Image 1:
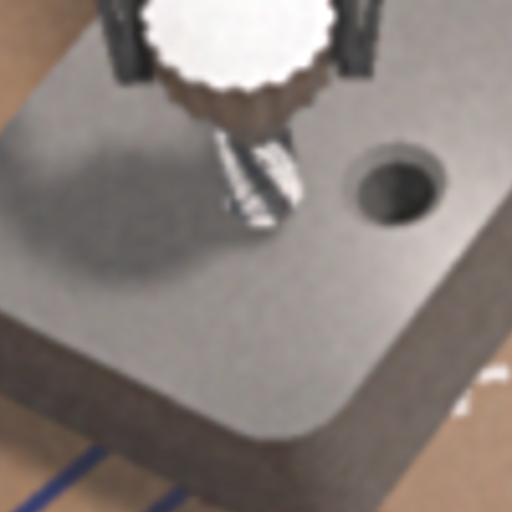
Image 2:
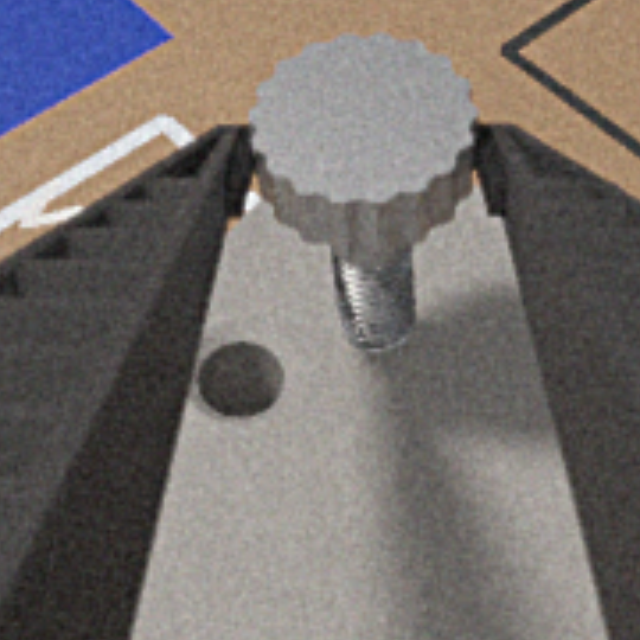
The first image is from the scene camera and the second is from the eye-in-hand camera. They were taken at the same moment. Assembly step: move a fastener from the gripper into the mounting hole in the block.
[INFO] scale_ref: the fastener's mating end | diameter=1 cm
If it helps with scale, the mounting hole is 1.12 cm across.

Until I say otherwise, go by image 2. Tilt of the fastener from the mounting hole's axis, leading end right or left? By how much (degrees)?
Right, 6 degrees

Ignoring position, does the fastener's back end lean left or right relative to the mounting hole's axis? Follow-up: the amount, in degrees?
Left, 6 degrees

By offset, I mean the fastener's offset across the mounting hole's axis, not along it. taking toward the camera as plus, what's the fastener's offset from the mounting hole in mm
-5.2 mm

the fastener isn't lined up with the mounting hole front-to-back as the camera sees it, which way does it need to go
forward, toward the camera

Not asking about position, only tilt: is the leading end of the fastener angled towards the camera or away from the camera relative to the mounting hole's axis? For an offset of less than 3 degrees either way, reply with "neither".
neither
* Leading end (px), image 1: (264, 199)
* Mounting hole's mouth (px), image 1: (393, 185)
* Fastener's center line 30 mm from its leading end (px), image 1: (245, 63)
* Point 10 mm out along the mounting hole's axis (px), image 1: (382, 142)
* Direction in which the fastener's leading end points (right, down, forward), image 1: [-0.09, 0.47, 0.88]
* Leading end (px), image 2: (377, 320)
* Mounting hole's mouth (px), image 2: (240, 371)
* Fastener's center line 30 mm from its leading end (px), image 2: (366, 172)
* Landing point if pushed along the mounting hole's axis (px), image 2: (374, 342)
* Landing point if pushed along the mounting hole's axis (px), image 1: (271, 221)
